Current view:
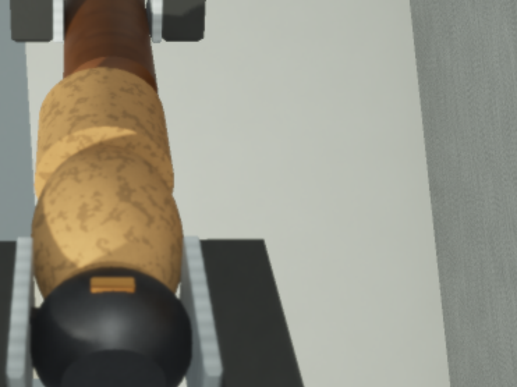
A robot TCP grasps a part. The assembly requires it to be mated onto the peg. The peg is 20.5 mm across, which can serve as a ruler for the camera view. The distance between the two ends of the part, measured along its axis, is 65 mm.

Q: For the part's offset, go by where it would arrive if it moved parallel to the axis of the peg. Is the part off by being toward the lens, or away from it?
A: Toward the lens, 3 mm.
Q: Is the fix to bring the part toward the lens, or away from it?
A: Away from the lens, 3 mm.
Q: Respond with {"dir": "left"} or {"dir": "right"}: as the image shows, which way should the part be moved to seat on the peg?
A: {"dir": "right"}
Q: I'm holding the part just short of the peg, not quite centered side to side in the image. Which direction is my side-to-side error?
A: Leftward.
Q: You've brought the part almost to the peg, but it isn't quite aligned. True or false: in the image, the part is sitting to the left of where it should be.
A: True
